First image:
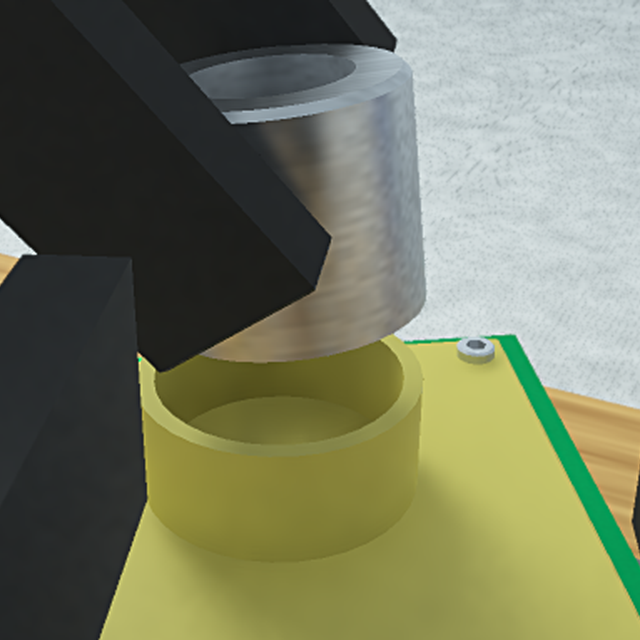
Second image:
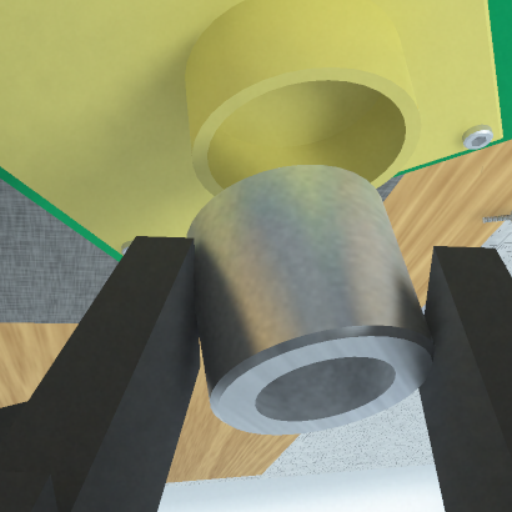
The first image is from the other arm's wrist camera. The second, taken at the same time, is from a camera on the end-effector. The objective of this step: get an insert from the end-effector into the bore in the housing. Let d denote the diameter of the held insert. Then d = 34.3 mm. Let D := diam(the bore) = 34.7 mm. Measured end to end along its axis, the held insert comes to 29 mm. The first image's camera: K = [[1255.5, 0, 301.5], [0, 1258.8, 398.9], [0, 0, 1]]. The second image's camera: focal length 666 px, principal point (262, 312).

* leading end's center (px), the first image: (293, 303)
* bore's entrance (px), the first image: (279, 373)
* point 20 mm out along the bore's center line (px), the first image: (277, 242)
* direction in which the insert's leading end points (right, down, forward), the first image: [0.10, 0.89, 0.45]
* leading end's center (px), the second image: (285, 236)
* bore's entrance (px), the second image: (306, 152)
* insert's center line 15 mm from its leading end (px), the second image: (304, 310)
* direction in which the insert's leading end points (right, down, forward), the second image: [-0.18, -0.84, 0.51]
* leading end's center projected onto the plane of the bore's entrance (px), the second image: (275, 167)
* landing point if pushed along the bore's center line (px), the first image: (293, 397)

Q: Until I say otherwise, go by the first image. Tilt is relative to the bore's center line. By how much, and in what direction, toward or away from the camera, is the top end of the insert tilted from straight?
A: 5.7° away from the camera

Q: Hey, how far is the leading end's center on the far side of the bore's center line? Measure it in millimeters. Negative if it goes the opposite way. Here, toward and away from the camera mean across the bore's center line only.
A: -6.2

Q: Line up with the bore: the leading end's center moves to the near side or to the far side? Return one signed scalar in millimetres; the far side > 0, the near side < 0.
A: 6.2

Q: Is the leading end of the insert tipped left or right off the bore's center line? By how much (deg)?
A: 5.8° right
